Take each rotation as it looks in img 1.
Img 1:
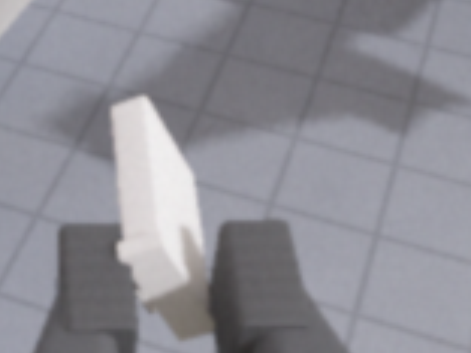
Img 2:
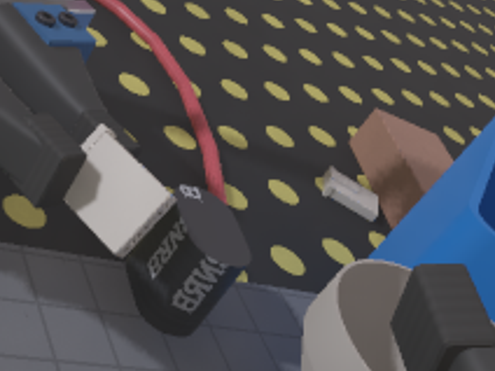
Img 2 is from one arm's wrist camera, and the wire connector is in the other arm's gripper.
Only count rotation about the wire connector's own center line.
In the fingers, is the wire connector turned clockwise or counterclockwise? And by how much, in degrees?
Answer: 26 deg counterclockwise
